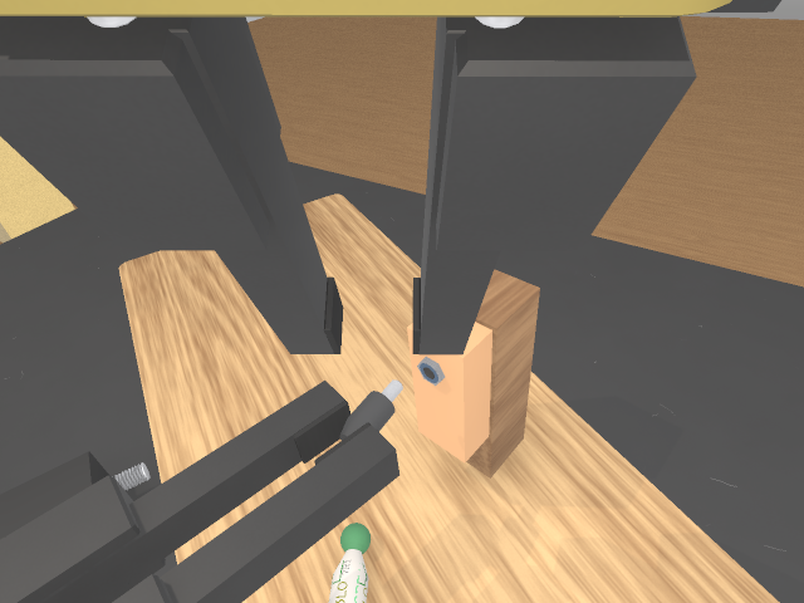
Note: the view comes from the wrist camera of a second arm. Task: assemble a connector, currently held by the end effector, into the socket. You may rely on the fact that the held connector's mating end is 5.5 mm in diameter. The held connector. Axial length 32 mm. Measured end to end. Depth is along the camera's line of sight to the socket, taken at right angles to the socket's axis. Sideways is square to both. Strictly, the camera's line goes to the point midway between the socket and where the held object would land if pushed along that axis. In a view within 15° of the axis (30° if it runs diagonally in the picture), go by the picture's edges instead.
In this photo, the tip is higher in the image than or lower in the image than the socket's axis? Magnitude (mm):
5.0 mm higher
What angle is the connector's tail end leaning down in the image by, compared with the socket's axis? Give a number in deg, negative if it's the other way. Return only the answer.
+7
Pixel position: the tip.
(398, 383)
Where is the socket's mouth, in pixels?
(429, 373)
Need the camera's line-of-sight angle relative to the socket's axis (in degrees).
61
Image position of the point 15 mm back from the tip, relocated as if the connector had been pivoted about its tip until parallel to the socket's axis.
(371, 407)
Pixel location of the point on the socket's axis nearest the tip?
(409, 391)
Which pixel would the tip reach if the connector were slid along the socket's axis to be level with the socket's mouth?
(418, 366)
